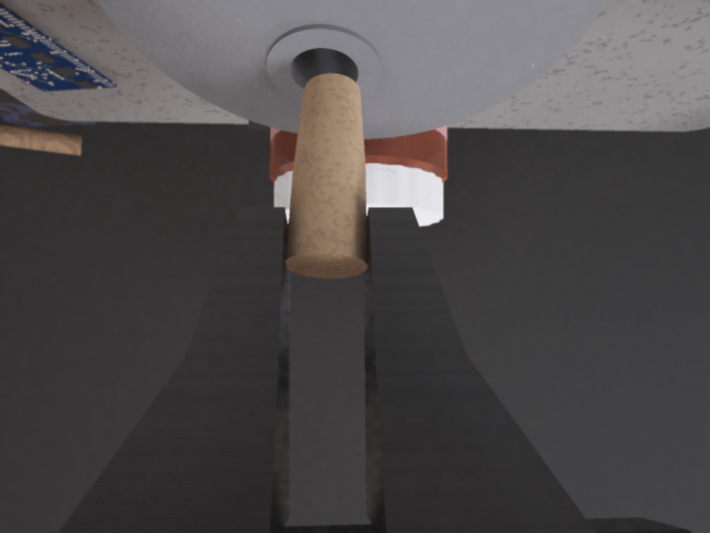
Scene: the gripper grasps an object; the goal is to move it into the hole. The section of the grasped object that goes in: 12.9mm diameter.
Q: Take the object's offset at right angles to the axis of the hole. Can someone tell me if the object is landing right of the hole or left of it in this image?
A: It's landing right of it.
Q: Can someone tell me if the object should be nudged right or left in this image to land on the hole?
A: It should be nudged left.
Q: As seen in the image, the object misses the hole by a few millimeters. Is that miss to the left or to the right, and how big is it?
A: To the right, 1.7 mm
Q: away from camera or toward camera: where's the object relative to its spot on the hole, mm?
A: toward camera, 2.8 mm
